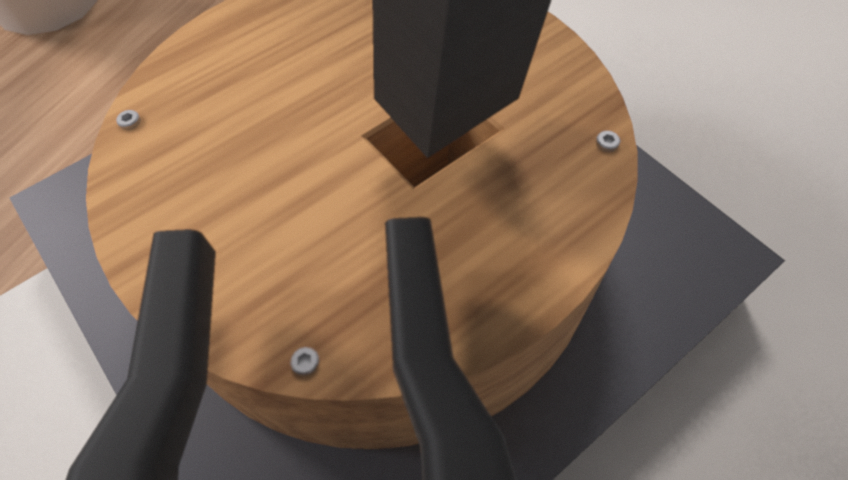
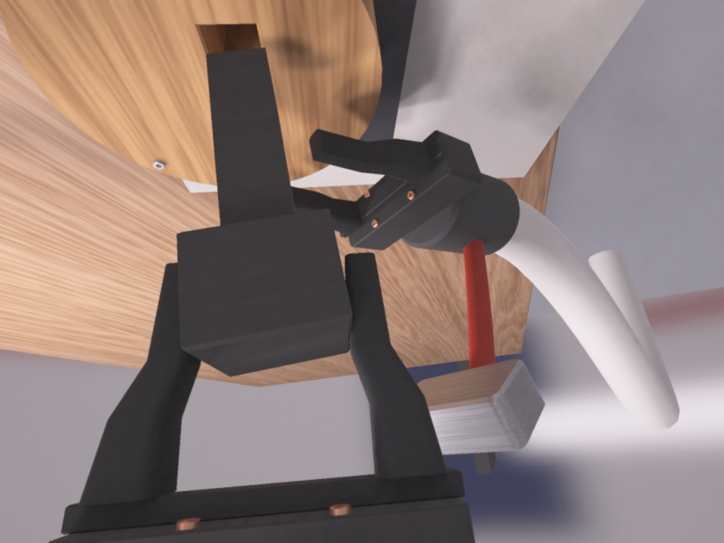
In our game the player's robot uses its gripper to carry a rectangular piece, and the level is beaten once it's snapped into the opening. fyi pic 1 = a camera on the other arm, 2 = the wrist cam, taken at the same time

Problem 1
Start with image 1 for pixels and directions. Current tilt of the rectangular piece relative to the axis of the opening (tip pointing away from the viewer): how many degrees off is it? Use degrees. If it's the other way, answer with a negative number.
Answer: 6
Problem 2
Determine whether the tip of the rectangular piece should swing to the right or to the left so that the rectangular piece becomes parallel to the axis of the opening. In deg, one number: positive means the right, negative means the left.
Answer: 5
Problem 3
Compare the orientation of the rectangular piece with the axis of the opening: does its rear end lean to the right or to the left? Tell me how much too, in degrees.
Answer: Right, 5°
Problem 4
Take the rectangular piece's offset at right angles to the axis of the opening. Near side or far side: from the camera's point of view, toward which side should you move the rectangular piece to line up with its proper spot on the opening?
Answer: Far side
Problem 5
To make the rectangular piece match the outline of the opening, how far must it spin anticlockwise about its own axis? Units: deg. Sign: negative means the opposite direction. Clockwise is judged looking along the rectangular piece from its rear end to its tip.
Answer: 0
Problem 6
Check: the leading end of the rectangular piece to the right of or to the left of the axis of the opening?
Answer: Right
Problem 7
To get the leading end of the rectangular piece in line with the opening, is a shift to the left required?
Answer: Yes
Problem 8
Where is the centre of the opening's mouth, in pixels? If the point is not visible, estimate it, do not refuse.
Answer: (432, 132)
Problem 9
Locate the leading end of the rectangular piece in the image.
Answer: (447, 98)
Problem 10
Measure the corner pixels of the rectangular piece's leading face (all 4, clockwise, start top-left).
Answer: (373, 98), (464, 45), (519, 98), (427, 158)
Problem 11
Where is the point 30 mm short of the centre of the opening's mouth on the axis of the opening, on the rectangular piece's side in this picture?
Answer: (431, 46)
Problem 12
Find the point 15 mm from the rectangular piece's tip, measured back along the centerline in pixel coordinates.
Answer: (453, 57)
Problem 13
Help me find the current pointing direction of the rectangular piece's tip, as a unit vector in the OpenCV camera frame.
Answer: [-0.07, 0.42, 0.91]
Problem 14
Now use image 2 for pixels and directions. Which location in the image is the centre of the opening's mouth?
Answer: (237, 60)
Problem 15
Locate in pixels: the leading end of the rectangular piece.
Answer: (245, 84)
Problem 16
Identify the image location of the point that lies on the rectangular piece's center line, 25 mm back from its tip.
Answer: (251, 132)
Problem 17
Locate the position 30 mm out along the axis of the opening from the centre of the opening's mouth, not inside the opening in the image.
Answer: (233, 115)
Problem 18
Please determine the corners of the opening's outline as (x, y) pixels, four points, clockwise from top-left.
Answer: (198, 26), (256, 25), (269, 89), (220, 90)
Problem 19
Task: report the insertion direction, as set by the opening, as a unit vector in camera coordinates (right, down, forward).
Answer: [-0.08, -0.92, 0.39]
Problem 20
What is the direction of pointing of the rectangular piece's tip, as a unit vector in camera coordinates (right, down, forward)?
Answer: [-0.21, -0.90, 0.39]
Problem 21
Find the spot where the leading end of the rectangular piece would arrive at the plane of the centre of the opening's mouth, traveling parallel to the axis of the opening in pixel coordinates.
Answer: (246, 57)
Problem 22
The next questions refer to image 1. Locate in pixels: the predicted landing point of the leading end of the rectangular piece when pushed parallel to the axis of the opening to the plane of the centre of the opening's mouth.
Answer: (446, 138)
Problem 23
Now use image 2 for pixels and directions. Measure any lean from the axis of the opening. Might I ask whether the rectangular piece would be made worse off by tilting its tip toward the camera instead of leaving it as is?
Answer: No
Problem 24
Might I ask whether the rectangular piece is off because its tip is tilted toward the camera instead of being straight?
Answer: No
